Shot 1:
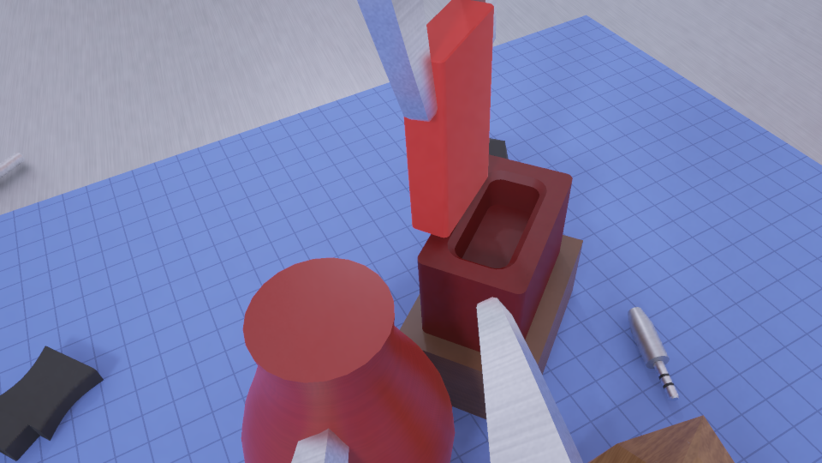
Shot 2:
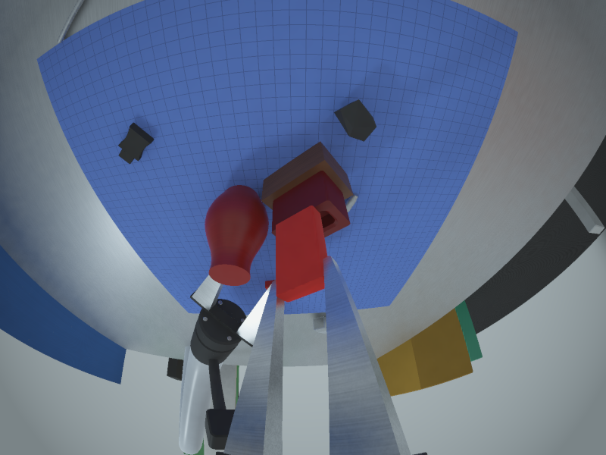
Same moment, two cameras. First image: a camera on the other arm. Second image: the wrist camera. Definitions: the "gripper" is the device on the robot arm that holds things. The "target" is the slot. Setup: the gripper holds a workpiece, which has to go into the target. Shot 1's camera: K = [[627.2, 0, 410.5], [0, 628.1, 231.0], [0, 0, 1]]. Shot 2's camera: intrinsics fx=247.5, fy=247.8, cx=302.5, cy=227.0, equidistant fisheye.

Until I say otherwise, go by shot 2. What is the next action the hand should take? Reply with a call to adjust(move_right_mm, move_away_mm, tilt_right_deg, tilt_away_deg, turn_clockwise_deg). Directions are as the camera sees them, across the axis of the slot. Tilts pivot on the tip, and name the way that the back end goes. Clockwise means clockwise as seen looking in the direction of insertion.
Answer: adjust(8.8, 11.9, -1, 2, -3)
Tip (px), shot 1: [451, 200]
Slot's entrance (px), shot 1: [498, 216]
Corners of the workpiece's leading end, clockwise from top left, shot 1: [455, 165], [489, 175], [447, 240], [410, 228]
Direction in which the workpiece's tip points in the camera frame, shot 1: [0.06, 0.71, 0.70]
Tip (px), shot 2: [297, 219]
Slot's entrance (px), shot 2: [310, 228]
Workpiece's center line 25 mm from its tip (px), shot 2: [300, 248]
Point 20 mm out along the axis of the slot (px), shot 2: [313, 250]
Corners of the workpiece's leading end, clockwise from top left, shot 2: [274, 225], [311, 204], [321, 214], [285, 233]
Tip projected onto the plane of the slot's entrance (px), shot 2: [297, 218]
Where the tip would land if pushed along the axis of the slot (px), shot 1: [451, 204]

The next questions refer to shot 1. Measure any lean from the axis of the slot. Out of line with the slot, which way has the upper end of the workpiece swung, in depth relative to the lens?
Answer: Away from the lens

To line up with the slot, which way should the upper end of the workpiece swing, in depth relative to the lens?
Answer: Toward the lens

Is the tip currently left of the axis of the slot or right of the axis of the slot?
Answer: Left

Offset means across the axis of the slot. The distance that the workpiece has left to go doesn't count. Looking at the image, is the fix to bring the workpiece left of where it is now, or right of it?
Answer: The fix is to bring it right.
